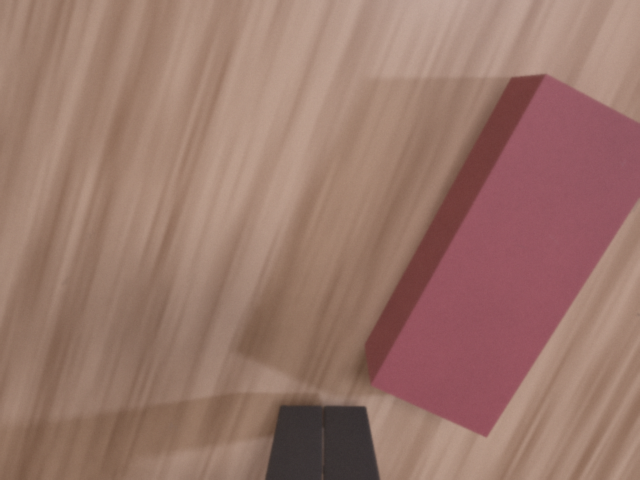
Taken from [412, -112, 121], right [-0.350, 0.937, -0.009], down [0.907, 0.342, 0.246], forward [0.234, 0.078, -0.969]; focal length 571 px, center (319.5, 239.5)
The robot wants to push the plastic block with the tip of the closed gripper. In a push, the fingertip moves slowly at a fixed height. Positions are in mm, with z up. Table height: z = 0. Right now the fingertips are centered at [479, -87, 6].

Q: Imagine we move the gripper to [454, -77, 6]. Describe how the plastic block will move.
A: It slides along with almost no turn.

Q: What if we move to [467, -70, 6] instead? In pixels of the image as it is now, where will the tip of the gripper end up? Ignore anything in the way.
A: [412, 402]
